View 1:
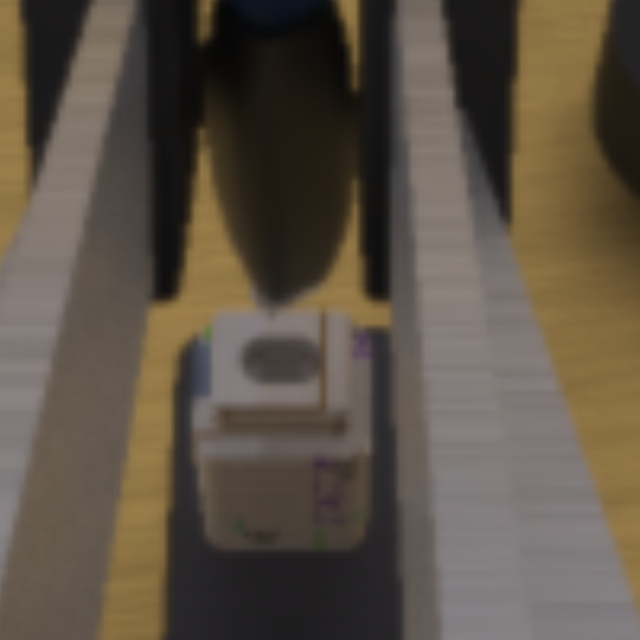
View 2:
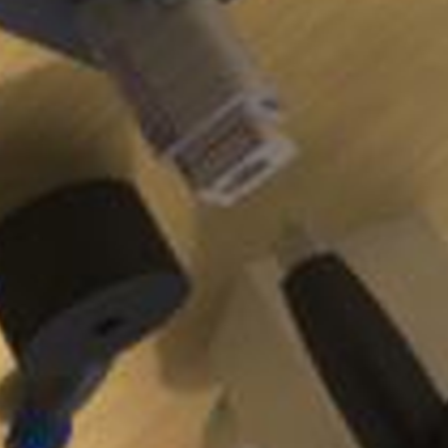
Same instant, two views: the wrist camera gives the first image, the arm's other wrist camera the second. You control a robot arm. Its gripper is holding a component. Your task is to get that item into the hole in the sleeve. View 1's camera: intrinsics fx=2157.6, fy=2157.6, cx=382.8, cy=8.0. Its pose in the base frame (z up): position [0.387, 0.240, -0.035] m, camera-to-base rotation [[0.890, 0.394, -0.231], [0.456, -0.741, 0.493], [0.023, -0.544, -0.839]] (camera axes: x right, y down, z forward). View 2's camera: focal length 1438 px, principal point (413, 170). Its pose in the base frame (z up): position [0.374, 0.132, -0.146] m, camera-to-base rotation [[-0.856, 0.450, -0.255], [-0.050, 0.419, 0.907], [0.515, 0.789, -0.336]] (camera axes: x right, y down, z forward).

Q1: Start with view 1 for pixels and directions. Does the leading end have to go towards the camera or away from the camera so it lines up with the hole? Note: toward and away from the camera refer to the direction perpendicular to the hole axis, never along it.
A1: Towards
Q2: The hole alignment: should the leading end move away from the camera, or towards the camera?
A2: Towards
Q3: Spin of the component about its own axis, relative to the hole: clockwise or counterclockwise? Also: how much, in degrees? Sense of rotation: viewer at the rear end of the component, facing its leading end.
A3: 27° counterclockwise
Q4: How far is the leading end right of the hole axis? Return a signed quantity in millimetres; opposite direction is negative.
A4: 0.7
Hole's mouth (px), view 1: (281, 359)
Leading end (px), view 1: (286, 285)
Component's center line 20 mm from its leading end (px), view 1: (282, 180)
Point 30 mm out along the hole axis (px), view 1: (275, 210)
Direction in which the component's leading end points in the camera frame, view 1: [-0.02, 0.54, 0.84]
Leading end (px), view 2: (286, 233)
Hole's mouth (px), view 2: (247, 174)
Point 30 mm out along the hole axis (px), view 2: (357, 356)
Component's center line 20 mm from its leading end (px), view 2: (360, 354)
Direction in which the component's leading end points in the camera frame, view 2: [-0.51, -0.79, 0.34]
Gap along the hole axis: 9.2 mm
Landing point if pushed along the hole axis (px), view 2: (254, 180)
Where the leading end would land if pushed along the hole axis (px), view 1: (287, 328)
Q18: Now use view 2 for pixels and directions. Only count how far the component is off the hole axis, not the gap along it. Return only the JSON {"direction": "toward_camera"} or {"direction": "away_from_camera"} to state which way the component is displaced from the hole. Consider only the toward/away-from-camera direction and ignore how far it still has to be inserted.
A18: {"direction": "away_from_camera"}
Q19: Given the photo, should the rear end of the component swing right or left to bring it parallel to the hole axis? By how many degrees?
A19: 0°
